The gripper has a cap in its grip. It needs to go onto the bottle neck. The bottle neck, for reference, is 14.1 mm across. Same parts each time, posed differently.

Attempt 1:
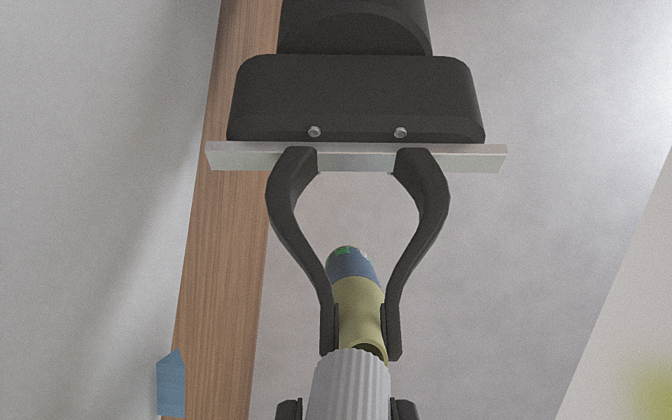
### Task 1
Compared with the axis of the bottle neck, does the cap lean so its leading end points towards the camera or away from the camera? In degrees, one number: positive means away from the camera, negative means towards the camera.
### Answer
-17
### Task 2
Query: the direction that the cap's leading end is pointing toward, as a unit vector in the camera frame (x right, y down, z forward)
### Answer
[0.10, -0.41, 0.91]
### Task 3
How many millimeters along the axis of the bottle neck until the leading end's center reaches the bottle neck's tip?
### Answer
8.5 mm

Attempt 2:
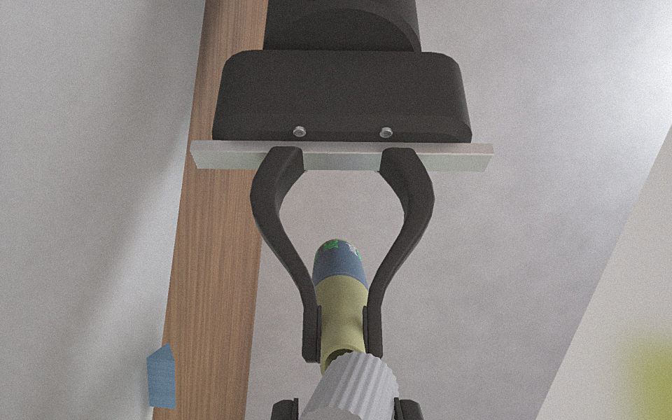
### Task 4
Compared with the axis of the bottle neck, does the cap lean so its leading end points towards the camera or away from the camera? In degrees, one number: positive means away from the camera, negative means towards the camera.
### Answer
2
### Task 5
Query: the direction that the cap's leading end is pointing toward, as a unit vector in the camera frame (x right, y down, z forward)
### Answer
[0.25, -0.14, 0.96]
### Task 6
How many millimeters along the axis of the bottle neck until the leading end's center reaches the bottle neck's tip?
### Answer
11.5 mm

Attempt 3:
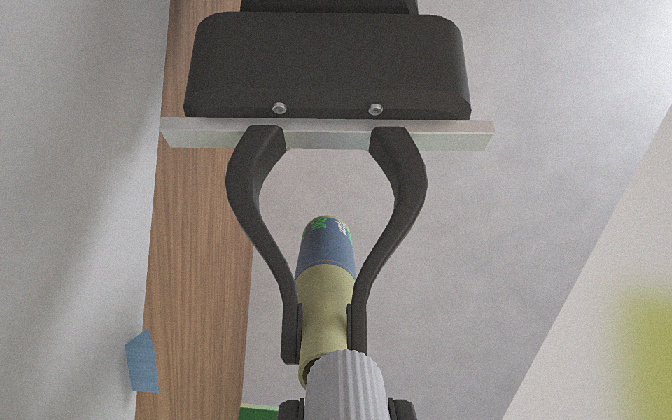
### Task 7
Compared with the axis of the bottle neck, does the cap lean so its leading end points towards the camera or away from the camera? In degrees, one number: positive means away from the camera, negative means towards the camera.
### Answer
0
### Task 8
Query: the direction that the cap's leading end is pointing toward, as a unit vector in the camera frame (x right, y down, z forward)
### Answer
[-0.01, -0.26, 0.97]
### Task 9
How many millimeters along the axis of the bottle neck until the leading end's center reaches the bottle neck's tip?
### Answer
2.1 mm
